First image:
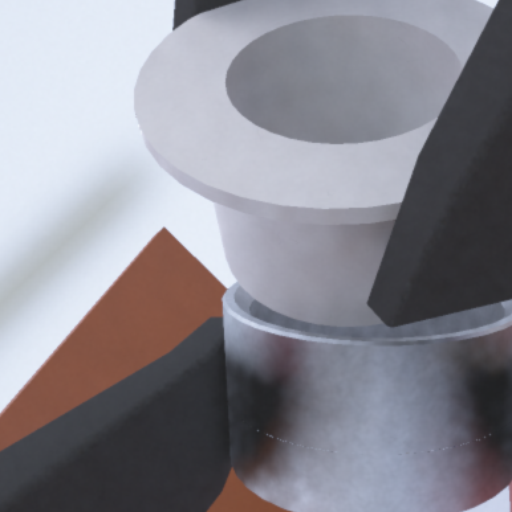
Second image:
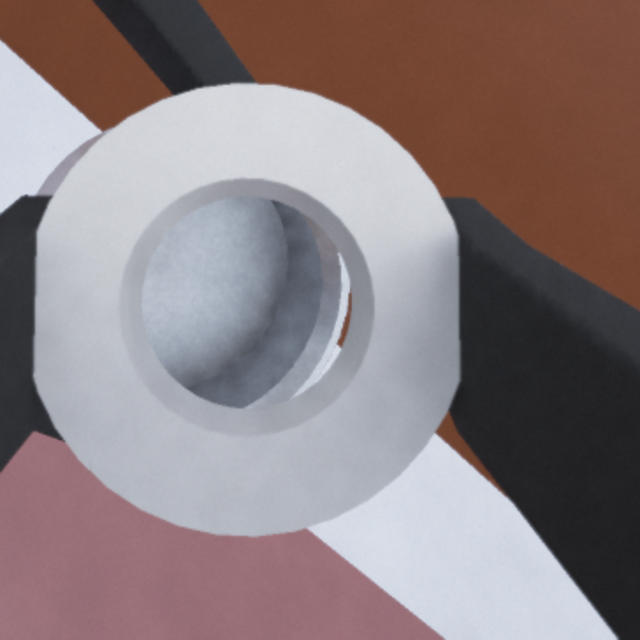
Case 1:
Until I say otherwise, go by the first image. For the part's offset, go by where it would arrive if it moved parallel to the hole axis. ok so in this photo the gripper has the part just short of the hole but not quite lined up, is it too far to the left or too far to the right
too far to the left

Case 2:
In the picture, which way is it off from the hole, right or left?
left

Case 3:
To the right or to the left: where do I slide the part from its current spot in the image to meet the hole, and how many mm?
To the right, 4 mm

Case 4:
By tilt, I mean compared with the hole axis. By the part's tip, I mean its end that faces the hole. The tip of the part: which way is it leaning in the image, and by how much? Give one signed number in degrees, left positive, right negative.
-2°

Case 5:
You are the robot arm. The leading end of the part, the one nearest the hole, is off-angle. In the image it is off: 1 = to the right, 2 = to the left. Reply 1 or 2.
1

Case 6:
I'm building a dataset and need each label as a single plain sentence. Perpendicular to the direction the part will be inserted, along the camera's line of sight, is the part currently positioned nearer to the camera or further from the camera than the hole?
It is positioned nearer to the camera.

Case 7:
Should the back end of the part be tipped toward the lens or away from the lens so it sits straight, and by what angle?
Away from the lens, 31°
